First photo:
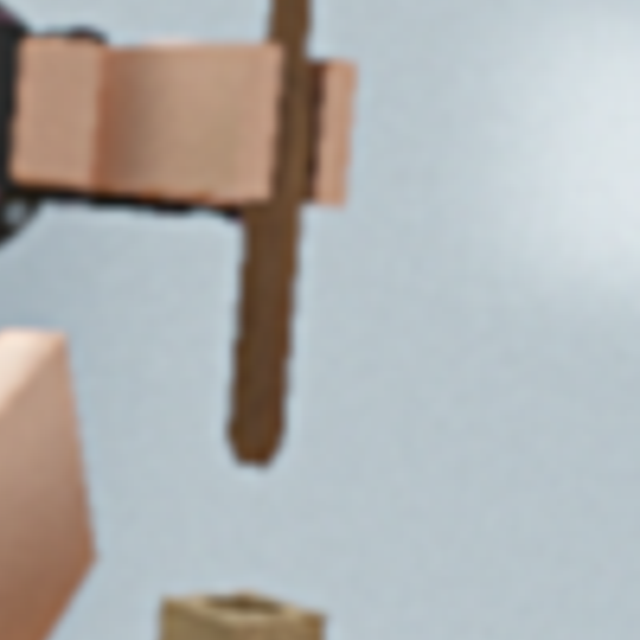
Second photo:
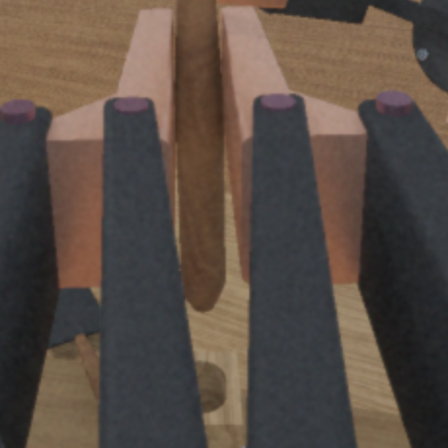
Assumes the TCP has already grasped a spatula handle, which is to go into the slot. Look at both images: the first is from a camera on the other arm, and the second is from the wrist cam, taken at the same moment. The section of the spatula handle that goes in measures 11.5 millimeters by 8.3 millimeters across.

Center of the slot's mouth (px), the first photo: [243, 604]
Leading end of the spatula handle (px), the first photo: [252, 466]
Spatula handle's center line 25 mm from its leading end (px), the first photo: [265, 304]
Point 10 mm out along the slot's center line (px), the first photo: [249, 540]
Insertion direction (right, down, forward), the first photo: [-0.09, 1.00, 0.03]
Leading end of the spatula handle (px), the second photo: [204, 301]
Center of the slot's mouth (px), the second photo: [200, 386]
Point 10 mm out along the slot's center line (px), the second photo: [199, 349]
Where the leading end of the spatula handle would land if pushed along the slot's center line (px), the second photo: [206, 382]
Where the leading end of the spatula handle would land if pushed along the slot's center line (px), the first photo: [240, 606]
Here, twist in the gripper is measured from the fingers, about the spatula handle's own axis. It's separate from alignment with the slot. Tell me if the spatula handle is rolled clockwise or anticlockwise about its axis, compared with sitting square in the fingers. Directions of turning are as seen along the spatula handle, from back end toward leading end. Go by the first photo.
Clockwise
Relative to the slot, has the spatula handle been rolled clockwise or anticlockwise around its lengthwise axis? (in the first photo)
Clockwise
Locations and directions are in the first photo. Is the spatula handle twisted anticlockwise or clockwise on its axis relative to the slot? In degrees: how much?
Clockwise, 17°
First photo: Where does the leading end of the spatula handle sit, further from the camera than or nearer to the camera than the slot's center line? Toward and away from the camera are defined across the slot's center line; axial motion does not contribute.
Nearer
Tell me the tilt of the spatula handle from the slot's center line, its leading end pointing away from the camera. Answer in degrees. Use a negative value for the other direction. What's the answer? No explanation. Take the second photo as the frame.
1
